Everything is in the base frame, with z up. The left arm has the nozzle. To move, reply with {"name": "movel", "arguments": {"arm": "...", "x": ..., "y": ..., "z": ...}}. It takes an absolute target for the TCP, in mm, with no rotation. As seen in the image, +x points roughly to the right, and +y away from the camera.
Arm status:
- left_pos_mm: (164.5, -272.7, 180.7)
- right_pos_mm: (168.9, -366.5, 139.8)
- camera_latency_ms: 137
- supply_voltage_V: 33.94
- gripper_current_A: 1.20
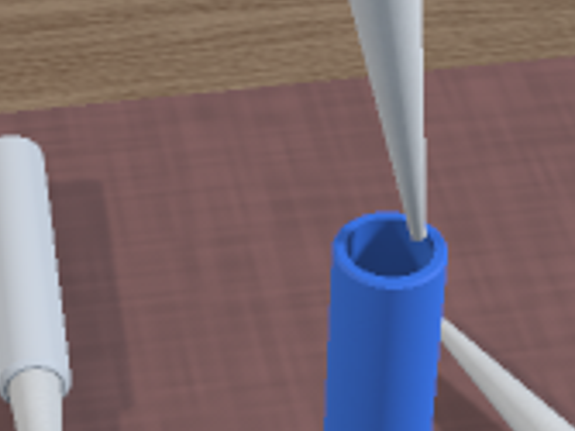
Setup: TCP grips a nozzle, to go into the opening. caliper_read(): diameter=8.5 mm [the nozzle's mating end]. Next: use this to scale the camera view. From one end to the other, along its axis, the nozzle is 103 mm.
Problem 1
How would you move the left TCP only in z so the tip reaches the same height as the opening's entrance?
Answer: {"name": "movel", "arguments": {"arm": "left", "x": 164.5, "y": -272.7, "z": 180.4}}

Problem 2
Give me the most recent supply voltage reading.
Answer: 33.94 V
